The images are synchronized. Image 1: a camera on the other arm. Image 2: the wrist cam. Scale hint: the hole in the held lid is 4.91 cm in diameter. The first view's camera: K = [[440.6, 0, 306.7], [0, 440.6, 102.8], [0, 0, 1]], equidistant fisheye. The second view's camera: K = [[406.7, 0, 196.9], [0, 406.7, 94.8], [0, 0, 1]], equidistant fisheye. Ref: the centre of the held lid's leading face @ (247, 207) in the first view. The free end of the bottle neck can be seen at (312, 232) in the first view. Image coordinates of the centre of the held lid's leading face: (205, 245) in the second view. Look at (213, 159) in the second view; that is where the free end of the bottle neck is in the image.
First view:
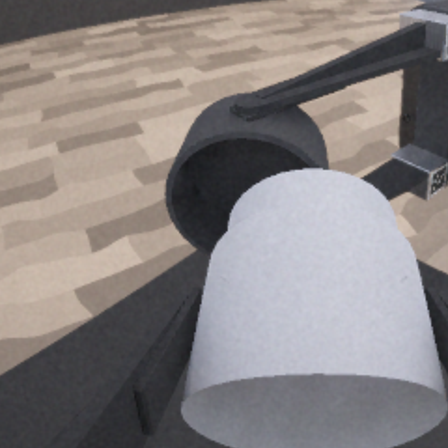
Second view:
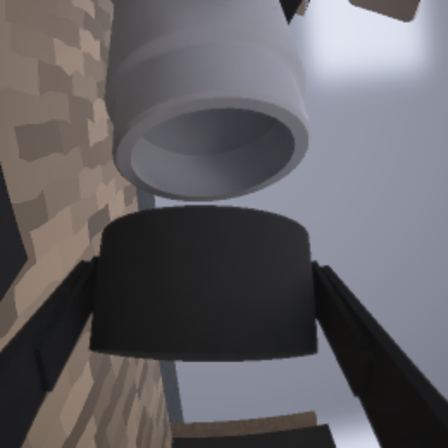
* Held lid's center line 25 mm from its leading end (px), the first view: (254, 166)
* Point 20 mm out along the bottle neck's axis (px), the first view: (311, 187)
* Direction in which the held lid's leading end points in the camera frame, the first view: [0.02, 0.39, -0.92]
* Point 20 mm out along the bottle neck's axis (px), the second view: (223, 239)
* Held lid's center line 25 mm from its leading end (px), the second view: (203, 340)
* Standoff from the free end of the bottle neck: 14 mm
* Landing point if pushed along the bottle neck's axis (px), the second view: (200, 198)
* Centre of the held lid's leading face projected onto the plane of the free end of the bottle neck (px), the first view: (242, 239)
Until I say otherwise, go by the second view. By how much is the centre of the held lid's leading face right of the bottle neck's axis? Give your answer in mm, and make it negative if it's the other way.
-4
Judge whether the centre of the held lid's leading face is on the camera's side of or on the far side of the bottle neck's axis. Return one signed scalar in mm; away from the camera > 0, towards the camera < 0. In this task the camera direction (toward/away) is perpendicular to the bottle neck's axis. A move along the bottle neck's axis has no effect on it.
20
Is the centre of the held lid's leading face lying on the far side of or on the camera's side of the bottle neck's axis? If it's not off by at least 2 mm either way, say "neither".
Far side
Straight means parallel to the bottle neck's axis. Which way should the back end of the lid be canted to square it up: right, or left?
It should be canted right.
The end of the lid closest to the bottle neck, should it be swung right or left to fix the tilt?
It should be swung left.
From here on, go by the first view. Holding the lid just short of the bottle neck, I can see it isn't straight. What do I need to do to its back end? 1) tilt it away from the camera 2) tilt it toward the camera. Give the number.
2
